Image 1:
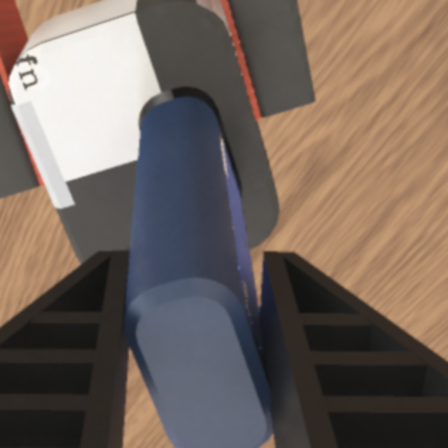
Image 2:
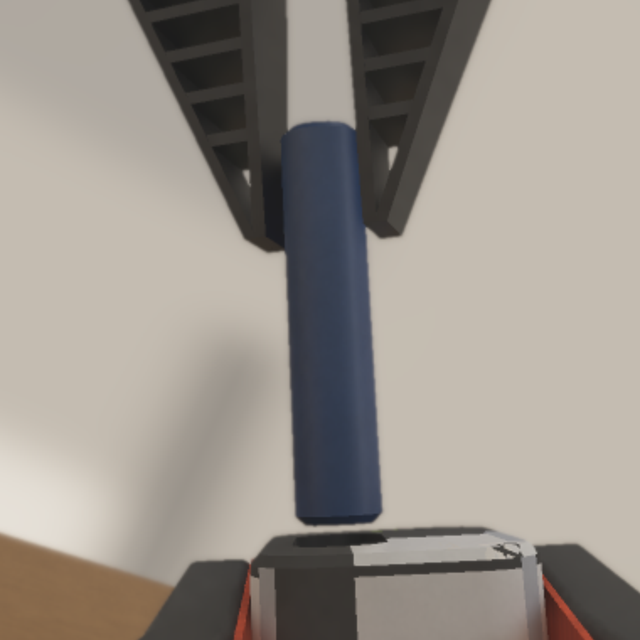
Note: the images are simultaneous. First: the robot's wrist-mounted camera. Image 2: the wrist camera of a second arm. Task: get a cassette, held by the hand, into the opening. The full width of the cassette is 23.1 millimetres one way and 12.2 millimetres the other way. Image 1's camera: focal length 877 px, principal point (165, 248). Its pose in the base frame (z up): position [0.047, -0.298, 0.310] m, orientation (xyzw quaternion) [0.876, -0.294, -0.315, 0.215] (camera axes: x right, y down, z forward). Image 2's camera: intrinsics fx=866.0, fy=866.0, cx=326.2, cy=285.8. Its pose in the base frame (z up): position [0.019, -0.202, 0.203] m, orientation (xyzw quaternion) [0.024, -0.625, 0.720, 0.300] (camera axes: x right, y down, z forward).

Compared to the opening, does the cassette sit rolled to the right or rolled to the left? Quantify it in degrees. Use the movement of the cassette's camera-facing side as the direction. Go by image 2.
0°
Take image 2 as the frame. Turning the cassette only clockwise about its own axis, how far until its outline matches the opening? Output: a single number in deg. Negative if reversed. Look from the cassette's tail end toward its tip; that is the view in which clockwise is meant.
0
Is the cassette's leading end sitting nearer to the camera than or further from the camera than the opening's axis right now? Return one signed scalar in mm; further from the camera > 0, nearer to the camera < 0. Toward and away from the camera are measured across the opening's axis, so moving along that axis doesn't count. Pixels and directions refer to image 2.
-0.1
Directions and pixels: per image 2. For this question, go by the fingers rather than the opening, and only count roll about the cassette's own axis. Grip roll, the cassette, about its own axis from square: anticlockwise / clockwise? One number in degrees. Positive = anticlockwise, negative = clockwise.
18
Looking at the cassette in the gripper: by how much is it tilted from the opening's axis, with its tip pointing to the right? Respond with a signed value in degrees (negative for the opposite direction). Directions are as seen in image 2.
0
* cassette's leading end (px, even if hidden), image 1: (191, 163)
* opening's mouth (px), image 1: (191, 158)
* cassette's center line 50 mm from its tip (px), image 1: (201, 339)
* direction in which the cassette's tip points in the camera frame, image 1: [0.00, -0.47, 0.88]
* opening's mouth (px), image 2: (339, 539)
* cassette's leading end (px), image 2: (338, 521)
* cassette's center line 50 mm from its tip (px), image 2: (322, 193)
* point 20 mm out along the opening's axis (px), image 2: (332, 400)
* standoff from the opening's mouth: 2.5 mm
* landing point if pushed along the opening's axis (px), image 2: (339, 539)
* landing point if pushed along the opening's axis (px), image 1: (191, 157)
